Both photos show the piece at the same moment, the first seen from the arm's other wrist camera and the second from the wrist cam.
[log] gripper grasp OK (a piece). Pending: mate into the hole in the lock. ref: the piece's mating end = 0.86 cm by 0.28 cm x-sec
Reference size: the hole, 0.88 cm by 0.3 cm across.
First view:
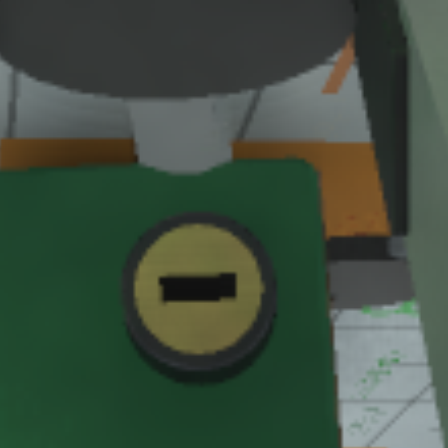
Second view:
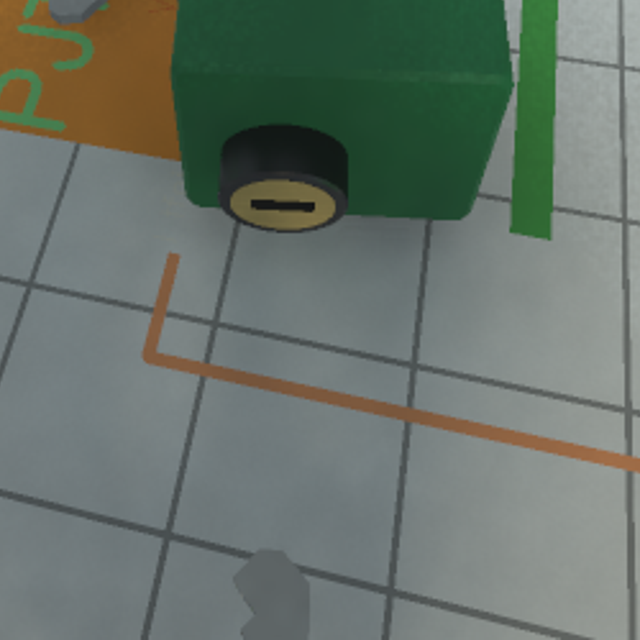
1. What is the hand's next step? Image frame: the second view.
It's lined up and straight, so push it straight in.
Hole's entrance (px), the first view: (198, 287)
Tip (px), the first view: (187, 158)
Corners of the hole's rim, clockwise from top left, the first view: (159, 276), (235, 273), (237, 299), (160, 302)
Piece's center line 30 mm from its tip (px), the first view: (172, 24)
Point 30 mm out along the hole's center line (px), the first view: (191, 204)
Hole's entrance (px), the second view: (282, 205)
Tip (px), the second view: (271, 552)
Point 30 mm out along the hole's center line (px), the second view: (274, 430)
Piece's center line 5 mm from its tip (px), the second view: (269, 602)
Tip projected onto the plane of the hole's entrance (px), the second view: (282, 205)
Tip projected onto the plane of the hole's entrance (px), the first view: (197, 287)

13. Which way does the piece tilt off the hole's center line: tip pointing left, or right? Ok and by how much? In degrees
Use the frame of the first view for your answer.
0°
